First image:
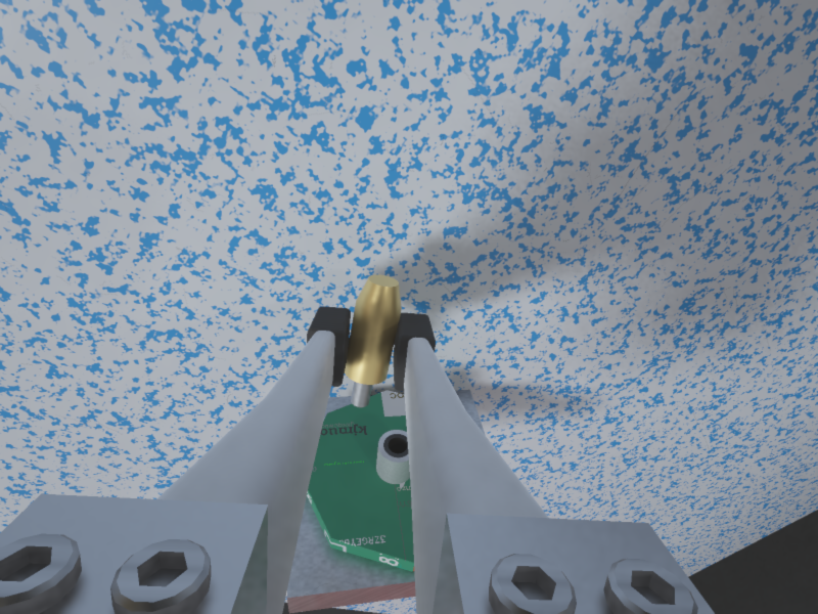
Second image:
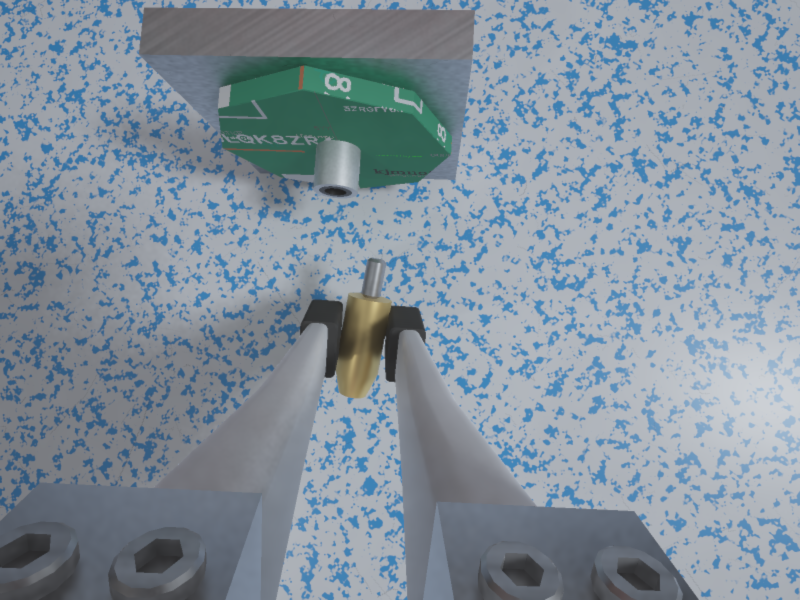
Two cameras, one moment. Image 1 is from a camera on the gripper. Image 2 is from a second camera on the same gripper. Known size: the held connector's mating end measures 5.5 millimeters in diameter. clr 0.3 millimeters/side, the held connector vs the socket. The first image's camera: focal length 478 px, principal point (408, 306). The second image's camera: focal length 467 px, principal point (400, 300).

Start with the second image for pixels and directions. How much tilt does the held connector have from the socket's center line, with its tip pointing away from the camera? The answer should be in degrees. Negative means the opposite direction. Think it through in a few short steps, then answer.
If it were straight, the held connector would be seen about 80° from end-on
It's seen about 94° from end-on
Its back end leans 94 - 80 = 14° away from the camera, so its tip points towards the camera
Answer: -14
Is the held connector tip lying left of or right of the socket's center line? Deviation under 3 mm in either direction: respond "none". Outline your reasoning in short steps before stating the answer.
Tip at (377, 258), socket at (335, 191)
Gap along the axis ≈ 17.7 mm
Pushed straight in, it lands at (381, 196)
Its miss has a component of 46.1 px right
Scale that way ≈ 3.61 px/mm
Offset = 46.1 / 3.61 = 12.8 mm
Answer: right
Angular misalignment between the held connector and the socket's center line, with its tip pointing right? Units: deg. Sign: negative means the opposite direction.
6
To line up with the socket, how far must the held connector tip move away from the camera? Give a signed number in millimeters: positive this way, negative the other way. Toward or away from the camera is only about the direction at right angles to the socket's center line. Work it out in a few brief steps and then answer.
The second image: tip at (377, 258), socket at (335, 191)
The first image: tip at (359, 403), socket at (397, 445)
Let g be the gap along the axis, d the offset away from the second image's camera, and s the offset to the right in the second image
s ≈ 12.8 mm
In the second image it looks 17.0 mm out along the axis: 0.96 g + 0.3 d - 0.01 s = 17.0
In the first image it looks 10.3 mm out along the axis: 0.59 g + 0.81 d - 0.05 s = 10.3
Solving: g = 17.6 mm, d = 0.7 mm
Answer: -0.7
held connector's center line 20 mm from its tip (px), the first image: (371, 345)
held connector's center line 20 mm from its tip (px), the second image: (364, 328)
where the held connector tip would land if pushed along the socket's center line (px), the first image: (357, 440)
